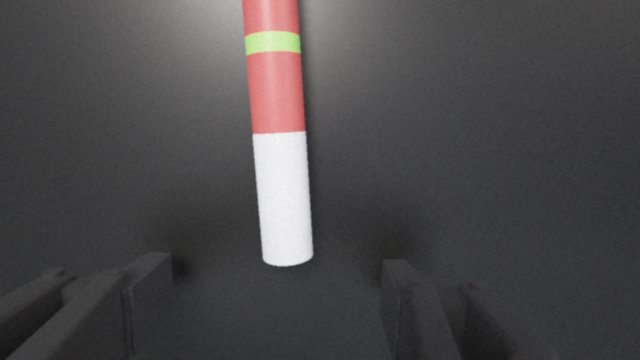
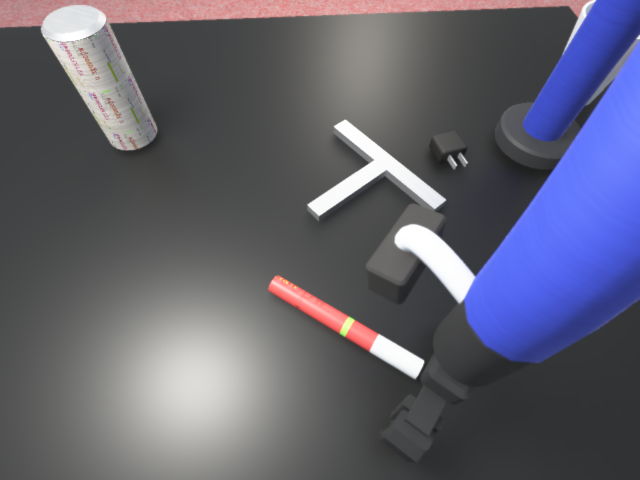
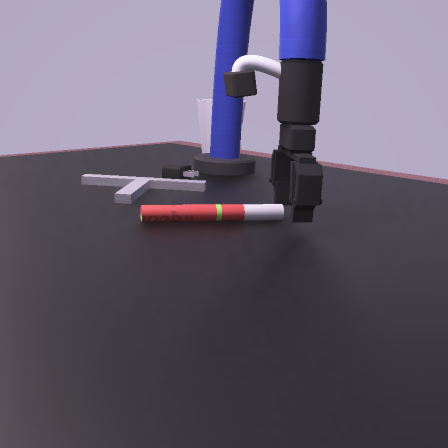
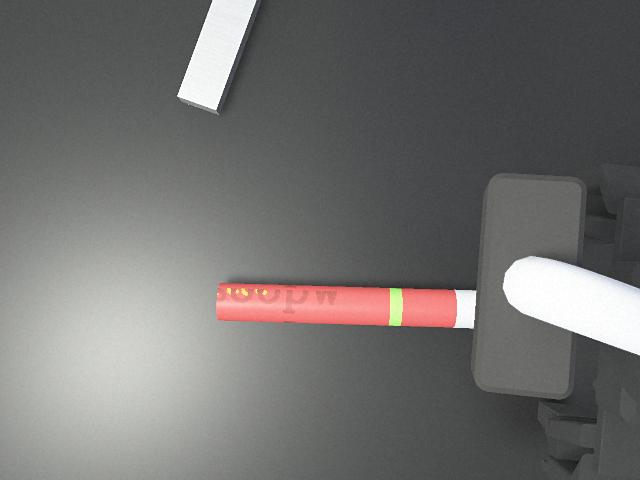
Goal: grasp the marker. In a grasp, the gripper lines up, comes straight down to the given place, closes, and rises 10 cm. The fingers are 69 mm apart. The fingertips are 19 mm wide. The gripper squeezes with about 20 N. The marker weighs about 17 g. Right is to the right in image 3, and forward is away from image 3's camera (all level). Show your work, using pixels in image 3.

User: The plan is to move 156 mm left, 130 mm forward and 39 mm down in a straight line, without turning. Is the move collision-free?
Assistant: Path of the gripper's tip: [291, 212] to [149, 215]
Height above the table: 9 mm to -30 mm
After 39 mm, a finger hits the marker at [258, 214].
Answer: No
